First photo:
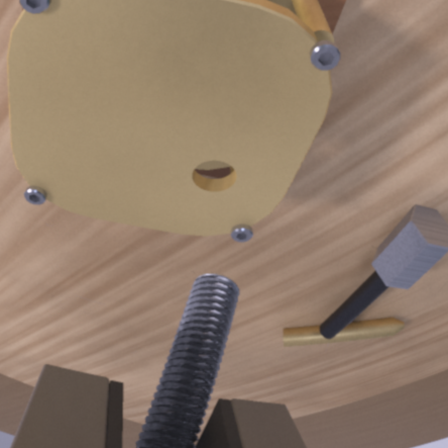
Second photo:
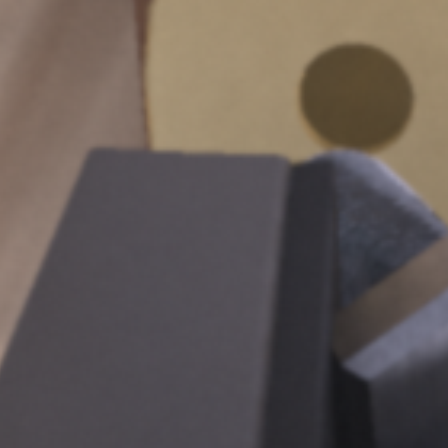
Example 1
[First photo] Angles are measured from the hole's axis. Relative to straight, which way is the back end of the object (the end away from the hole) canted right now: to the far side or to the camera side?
Camera side
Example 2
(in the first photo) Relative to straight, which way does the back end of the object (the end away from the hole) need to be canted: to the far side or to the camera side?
Far side
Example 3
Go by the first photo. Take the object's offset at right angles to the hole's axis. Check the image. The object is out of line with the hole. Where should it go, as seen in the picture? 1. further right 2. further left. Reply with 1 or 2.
2
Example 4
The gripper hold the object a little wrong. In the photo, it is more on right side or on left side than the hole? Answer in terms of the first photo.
Right side
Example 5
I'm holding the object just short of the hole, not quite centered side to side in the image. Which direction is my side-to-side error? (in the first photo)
Rightward.
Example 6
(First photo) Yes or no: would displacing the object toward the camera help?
No
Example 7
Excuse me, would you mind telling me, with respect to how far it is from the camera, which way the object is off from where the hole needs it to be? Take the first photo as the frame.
Too near the camera
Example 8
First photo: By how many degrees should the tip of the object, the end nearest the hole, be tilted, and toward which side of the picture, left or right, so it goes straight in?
12° to the left
